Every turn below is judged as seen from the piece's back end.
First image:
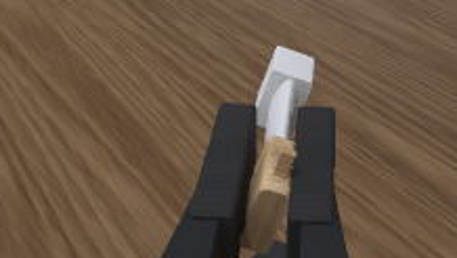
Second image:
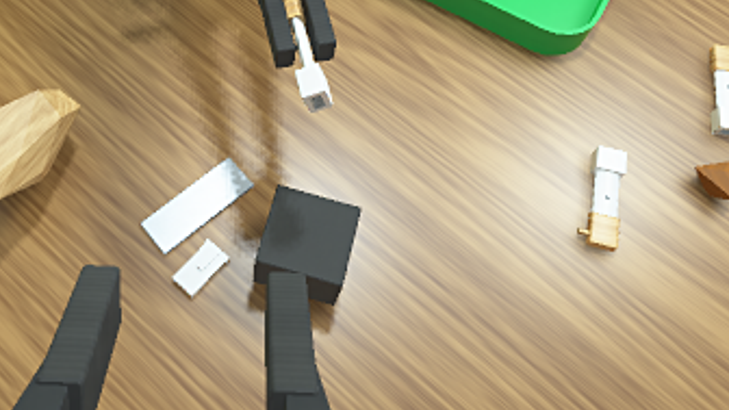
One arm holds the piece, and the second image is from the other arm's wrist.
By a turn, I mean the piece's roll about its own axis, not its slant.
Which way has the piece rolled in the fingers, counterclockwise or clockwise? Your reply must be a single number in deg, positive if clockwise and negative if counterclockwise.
19
